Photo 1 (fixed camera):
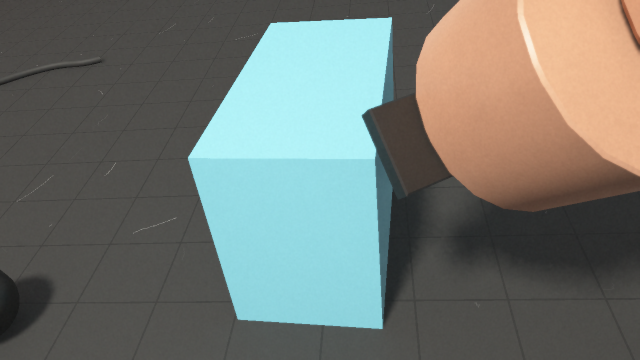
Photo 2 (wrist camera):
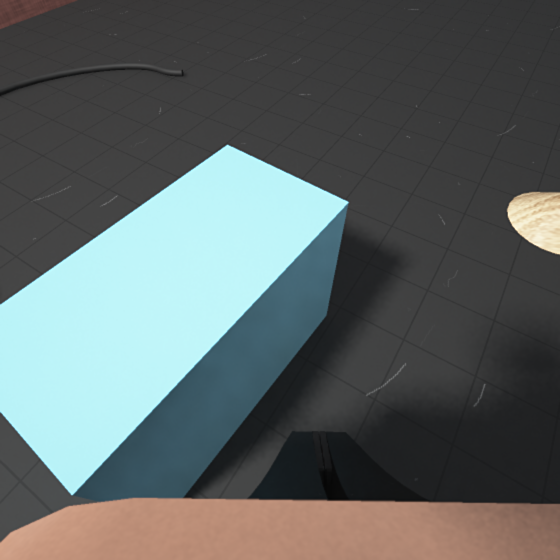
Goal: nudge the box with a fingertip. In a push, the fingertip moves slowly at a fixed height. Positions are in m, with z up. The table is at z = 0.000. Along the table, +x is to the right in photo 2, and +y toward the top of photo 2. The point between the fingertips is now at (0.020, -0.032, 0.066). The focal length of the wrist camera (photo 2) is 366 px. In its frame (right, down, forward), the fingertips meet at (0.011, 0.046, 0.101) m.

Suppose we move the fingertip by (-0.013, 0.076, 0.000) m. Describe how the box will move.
It slides, and turns counterclockwise by about 20° (seen from above).
